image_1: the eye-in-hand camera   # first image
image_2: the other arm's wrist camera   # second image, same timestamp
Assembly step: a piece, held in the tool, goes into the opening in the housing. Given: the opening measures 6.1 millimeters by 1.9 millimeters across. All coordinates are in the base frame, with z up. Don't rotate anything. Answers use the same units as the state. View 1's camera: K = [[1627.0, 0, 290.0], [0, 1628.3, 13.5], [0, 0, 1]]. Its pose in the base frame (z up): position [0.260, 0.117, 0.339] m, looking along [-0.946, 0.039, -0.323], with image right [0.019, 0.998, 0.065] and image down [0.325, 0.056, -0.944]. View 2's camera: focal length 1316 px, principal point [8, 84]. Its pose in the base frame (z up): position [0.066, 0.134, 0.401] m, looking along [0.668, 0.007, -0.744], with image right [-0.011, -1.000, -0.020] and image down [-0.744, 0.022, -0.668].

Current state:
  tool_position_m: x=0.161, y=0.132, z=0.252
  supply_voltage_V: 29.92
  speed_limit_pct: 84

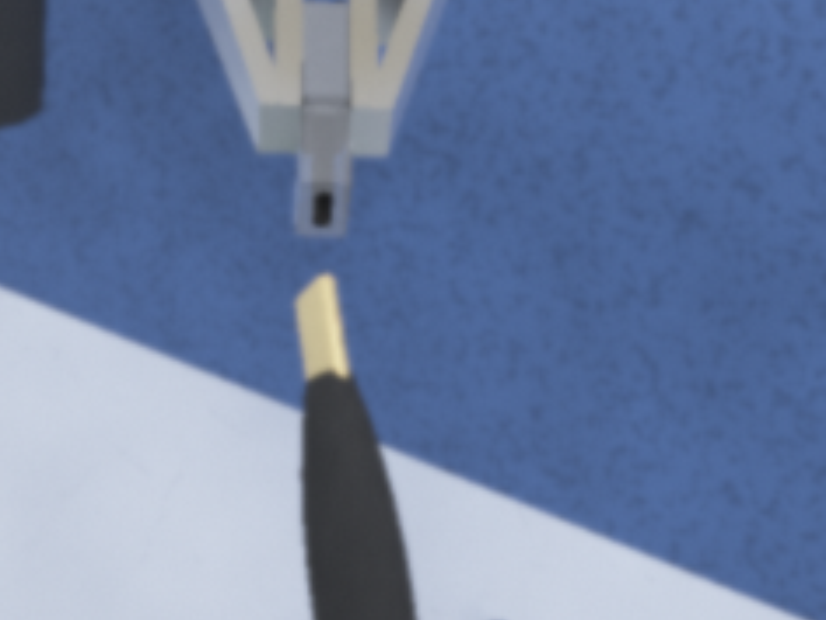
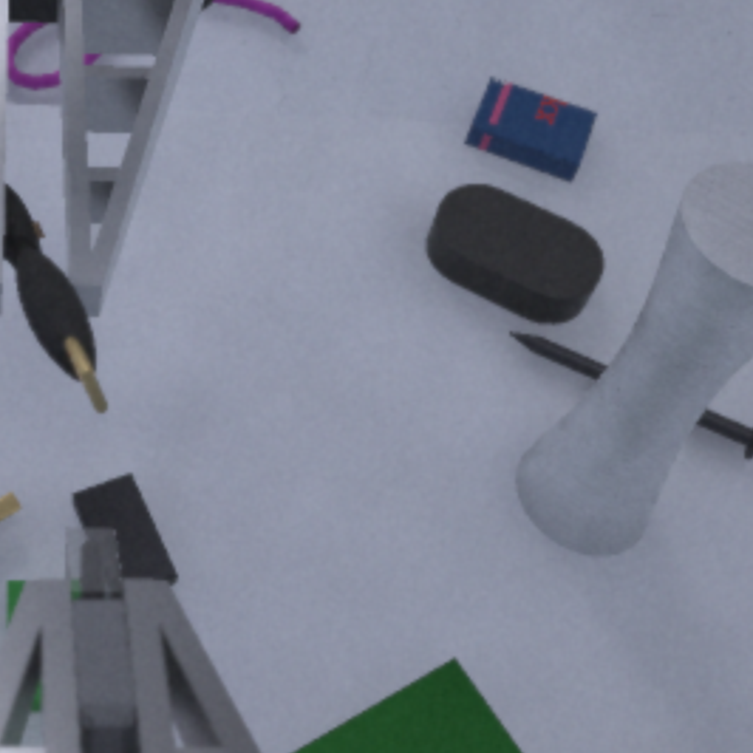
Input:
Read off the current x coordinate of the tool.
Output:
0.161 m
